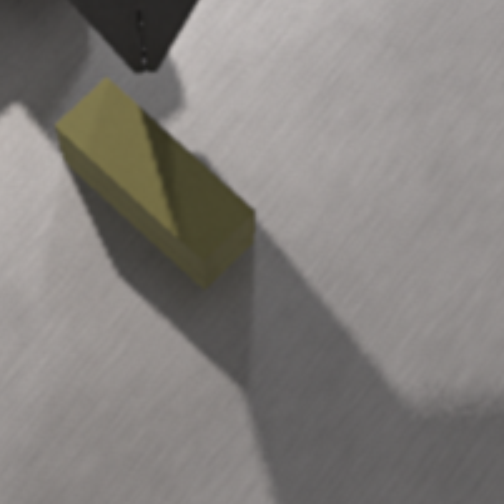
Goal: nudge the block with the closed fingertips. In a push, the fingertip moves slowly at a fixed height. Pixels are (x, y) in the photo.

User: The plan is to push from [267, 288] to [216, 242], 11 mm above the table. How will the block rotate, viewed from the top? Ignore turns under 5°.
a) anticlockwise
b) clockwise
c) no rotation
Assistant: c
